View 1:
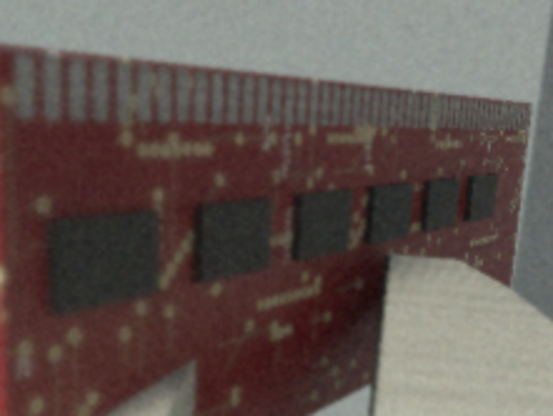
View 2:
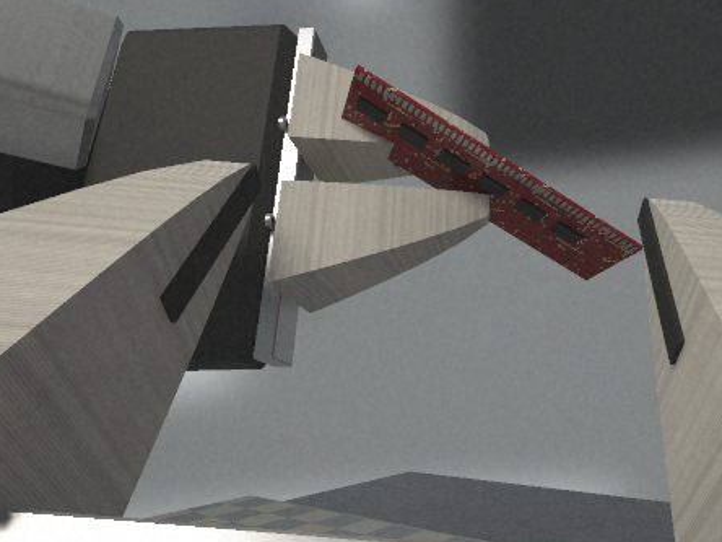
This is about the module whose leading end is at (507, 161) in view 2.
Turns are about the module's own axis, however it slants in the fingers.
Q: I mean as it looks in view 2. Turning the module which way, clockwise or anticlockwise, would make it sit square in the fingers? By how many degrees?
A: 25.2 degrees anticlockwise

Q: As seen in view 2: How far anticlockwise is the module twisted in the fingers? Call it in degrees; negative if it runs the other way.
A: -25.2

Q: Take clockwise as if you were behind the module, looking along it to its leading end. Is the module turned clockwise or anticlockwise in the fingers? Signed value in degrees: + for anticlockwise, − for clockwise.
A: 25.2

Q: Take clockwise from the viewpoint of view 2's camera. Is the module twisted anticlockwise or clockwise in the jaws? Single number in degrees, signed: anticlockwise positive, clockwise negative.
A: -25.2
